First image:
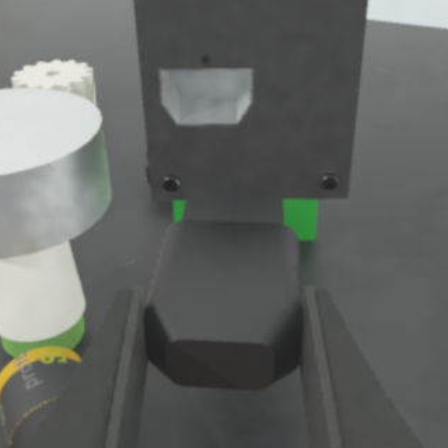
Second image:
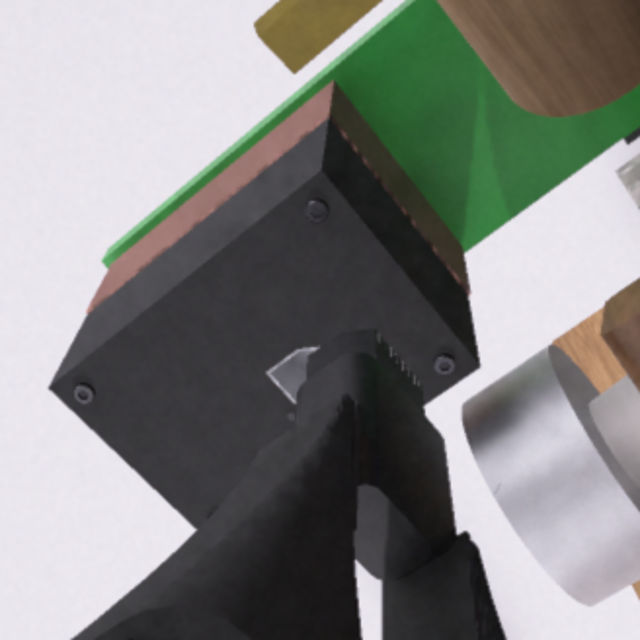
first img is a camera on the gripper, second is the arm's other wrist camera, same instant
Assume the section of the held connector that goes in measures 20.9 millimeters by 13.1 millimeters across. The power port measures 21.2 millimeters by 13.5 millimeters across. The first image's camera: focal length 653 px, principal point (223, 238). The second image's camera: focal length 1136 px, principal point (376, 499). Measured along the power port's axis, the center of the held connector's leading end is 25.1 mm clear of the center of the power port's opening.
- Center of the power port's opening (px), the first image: (206, 97)
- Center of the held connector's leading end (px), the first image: (235, 213)
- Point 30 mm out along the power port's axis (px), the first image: (201, 154)
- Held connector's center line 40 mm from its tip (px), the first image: (223, 332)
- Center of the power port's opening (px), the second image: (326, 391)
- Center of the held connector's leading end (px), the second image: (370, 375)
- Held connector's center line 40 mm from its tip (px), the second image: (374, 502)
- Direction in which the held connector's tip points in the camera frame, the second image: [-0.02, -0.59, 0.81]
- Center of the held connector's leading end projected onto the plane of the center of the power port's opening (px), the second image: (371, 320)
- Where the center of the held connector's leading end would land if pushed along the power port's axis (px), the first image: (235, 161)
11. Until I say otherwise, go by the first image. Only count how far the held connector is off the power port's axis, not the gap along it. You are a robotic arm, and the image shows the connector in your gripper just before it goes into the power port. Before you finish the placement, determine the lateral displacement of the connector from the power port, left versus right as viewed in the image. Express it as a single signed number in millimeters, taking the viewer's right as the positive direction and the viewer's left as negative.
+8 mm
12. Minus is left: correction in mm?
-8 mm
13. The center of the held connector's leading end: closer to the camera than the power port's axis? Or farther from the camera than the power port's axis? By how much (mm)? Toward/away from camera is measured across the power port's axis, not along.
Farther, 17 mm
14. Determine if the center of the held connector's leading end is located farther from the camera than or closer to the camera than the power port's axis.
Farther
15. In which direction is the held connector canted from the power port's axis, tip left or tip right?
Right
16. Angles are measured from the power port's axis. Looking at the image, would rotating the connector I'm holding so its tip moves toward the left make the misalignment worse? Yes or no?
No
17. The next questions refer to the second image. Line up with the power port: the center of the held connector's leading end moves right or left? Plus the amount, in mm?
Left, 8 mm
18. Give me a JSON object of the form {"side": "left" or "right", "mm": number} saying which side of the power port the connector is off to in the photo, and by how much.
{"side": "right", "mm": 8}
